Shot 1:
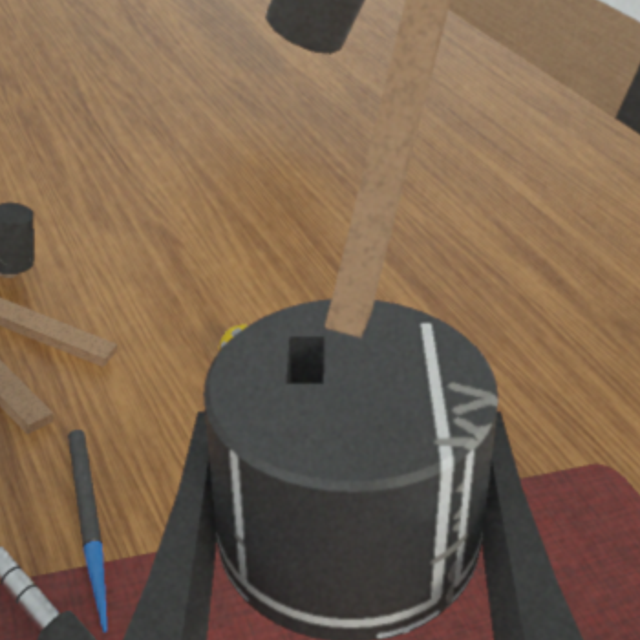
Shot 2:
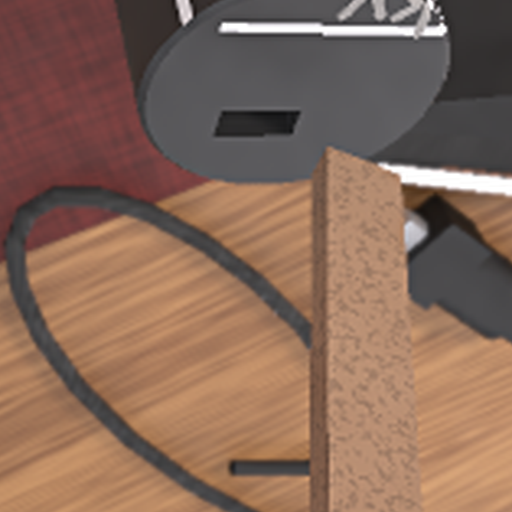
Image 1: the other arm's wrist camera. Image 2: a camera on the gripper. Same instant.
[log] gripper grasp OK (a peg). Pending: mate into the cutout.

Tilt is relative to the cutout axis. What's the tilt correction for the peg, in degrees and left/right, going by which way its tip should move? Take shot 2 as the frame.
10° left
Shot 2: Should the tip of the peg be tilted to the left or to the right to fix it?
The tip should be tilted to the left.
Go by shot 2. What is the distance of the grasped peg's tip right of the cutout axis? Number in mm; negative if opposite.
10.2
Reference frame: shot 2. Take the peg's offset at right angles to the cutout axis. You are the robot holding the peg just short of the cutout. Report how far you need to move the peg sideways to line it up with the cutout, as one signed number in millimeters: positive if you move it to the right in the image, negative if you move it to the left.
-10.2 mm
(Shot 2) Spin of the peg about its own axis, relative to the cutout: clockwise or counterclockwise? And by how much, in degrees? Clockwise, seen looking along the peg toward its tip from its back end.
Clockwise, 11°
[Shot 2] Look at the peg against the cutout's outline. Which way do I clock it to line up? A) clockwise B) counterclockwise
B
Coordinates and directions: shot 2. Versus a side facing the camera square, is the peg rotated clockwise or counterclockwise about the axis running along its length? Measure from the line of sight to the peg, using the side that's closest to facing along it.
Clockwise
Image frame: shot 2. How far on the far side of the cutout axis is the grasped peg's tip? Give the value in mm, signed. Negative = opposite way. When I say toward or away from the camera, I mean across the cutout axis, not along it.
-1.7
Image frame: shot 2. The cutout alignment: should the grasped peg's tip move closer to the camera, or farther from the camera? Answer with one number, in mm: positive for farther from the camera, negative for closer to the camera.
1.7
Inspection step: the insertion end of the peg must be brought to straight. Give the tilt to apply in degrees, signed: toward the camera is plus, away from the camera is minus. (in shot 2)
19°
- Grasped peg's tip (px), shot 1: (348,320)
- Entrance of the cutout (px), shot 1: (306,359)
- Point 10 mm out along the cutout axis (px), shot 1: (304,299)
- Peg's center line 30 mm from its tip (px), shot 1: (408,82)
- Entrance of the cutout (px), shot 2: (257,123)
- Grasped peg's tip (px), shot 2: (356,173)
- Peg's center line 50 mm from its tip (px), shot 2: (365,483)
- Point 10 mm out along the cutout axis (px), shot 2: (273,186)
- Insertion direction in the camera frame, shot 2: [-0.25, -0.81, 0.53]
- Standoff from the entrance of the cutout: 12.7 mm
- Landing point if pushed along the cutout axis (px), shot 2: (332,94)
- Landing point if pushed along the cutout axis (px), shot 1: (347,399)
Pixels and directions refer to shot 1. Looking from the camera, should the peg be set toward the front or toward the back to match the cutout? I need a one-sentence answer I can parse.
It should be set toward the back.
